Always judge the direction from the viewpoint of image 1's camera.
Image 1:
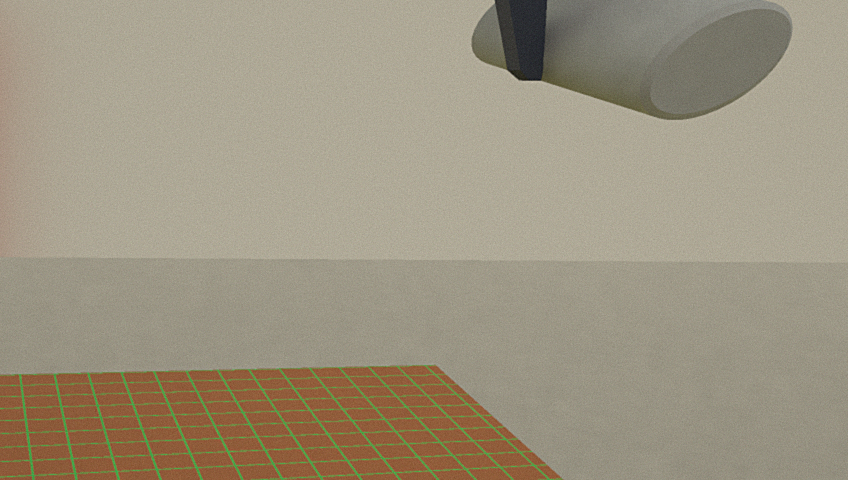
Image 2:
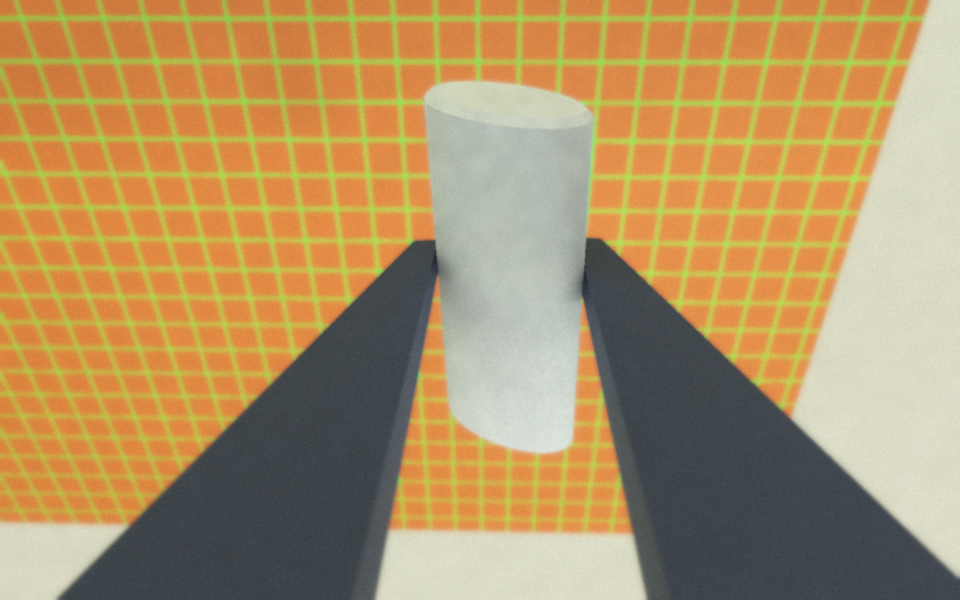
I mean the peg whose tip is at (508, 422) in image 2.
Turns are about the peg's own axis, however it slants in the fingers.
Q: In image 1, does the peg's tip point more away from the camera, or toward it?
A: toward

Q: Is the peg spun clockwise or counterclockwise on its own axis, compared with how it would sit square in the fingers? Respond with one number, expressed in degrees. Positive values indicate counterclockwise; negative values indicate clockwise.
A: 30
